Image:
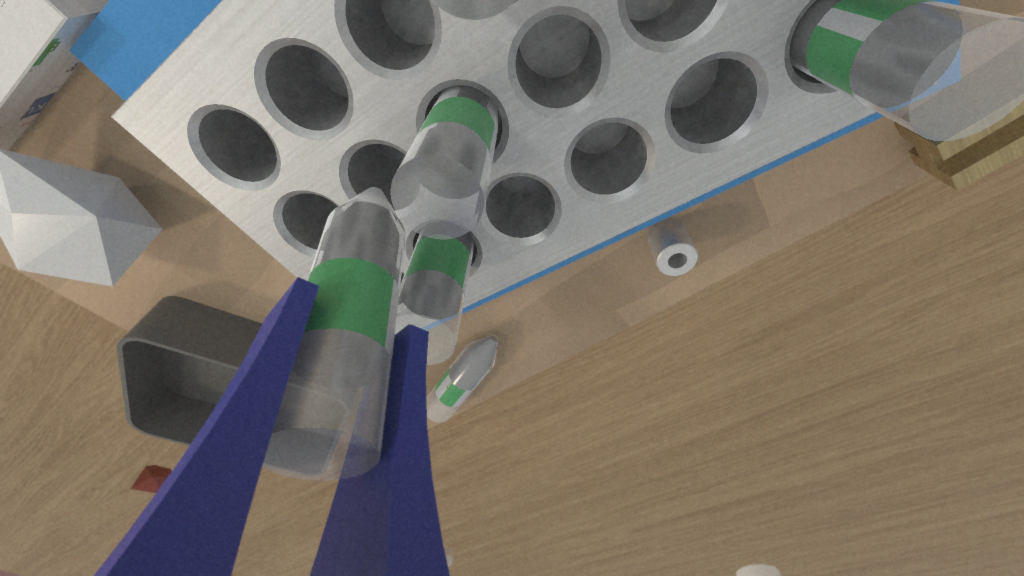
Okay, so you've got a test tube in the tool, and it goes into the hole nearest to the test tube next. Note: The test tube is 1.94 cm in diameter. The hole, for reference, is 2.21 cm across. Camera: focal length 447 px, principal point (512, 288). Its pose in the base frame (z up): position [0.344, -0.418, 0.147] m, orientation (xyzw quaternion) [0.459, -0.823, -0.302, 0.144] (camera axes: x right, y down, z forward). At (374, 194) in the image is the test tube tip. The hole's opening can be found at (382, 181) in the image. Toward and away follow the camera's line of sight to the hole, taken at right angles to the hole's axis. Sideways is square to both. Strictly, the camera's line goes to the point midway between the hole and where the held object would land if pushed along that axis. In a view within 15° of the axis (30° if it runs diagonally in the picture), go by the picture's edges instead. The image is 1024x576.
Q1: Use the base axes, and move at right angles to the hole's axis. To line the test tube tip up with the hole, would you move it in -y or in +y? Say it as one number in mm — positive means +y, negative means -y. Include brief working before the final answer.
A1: Move right ≈ 0.0 mm, along [-0.93, -0.36, 0.00]
Move away from the camera ≈ 2.5 mm, along [-0.36, 0.93, 0.00]
y: 0.0 × -0.36 + 2.5 × 0.93 = 2.3 mm
Answer: 2.3
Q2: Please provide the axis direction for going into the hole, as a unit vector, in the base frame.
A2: [0.00, 0.00, -1.00]
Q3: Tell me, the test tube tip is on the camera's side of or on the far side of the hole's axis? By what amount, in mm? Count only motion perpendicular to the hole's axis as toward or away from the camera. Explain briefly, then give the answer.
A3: Tip at (374, 194), hole at (382, 181)
Gap along the axis ≈ 12.0 mm
Pushed straight in, it lands at (385, 175)
Its miss has a component of 7.1 px towards the camera
Scale that way ≈ 2.85 px/mm
Offset = 7.1 / 2.85 = 2.5 mm
Answer: Camera's side, 2.5 mm
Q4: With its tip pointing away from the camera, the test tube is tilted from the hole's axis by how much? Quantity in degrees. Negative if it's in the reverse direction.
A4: -1
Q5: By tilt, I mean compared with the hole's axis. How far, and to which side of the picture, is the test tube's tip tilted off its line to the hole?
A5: 10° to the left
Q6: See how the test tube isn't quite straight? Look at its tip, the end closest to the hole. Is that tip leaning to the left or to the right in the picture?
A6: Left
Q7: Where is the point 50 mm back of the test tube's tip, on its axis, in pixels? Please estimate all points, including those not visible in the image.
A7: (344, 334)
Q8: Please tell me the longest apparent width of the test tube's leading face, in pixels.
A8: 18 px
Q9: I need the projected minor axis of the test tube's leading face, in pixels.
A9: 14 px
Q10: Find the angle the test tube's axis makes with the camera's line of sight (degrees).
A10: 35°
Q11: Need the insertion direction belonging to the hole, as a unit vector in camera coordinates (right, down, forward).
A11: [0.04, -0.63, 0.78]
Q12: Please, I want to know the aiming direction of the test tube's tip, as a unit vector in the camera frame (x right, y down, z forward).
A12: [-0.09, -0.71, 0.70]
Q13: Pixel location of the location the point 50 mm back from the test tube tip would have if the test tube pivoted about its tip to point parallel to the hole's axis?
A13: (302, 315)
